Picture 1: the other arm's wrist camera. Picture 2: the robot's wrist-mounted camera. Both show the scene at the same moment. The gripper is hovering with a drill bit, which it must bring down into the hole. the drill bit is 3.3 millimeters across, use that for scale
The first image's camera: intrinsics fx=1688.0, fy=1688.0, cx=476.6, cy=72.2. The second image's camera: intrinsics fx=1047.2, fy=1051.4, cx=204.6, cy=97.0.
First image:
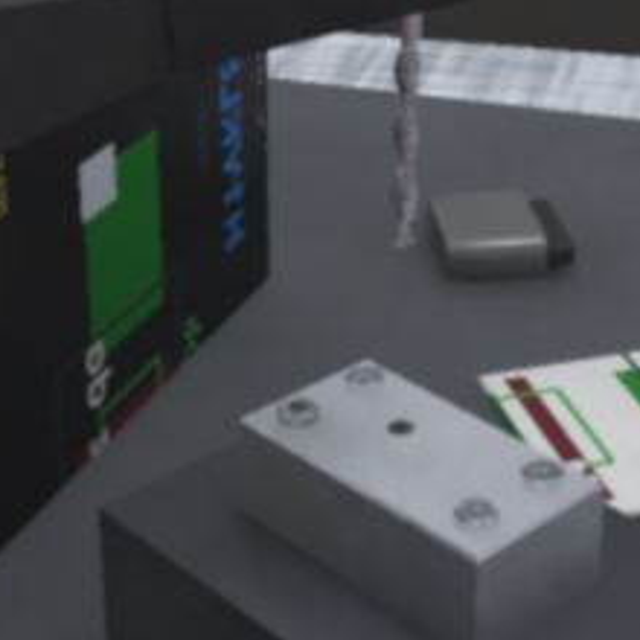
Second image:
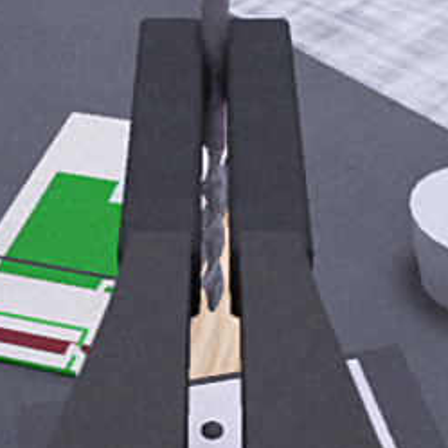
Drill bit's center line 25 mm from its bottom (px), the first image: [407, 55]
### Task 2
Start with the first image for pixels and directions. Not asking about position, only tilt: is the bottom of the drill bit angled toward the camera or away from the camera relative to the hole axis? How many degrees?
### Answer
0°
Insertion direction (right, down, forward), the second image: [0.01, 0.84, 0.55]
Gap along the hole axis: 26.5 mm
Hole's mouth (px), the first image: [401, 427]
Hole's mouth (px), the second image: [212, 430]
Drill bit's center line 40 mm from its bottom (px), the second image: [214, 57]
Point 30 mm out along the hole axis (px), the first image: [403, 218]
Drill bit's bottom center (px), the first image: [403, 243]
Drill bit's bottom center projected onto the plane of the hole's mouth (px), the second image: [212, 430]
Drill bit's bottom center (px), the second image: [212, 304]
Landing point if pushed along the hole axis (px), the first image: [400, 428]
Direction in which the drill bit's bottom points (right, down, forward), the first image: [-0.03, 0.94, 0.34]
